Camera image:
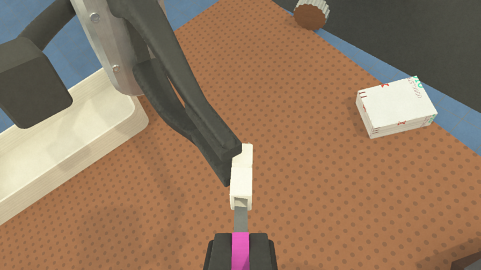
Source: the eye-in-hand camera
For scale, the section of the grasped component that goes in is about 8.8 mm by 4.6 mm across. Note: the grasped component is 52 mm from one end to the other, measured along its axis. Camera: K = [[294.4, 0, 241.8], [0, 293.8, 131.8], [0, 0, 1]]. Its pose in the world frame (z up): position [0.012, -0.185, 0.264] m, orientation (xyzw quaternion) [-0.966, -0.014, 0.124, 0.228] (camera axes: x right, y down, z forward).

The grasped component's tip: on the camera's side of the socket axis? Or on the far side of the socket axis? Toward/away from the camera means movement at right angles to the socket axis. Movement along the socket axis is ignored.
Far side

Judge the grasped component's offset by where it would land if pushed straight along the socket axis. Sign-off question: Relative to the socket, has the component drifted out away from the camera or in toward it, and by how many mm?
Out away from the camera, 3.0 mm

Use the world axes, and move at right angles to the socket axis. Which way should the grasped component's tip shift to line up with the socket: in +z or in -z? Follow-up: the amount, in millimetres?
+z, 2.9 mm

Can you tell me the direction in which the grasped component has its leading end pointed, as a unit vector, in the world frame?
[-0.13, 0.97, -0.19]

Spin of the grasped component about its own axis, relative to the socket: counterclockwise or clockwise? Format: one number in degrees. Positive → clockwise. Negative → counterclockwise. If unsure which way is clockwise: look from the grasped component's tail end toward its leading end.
-1

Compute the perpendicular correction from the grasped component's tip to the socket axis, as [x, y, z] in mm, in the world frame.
[0.4, 0.7, 2.9]

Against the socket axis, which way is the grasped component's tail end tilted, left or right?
Right

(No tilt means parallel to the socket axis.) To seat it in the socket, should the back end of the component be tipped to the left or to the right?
left
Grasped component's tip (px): (241, 210)
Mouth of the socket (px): (240, 203)
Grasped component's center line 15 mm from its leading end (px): (241, 254)
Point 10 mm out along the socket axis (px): (239, 230)
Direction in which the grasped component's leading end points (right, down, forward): [0.00, -0.78, 0.62]
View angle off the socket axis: 63 deg
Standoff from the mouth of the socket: 1.5 mm
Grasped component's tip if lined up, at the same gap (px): (240, 207)
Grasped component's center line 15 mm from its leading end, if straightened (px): (239, 253)
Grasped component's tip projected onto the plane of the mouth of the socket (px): (241, 207)
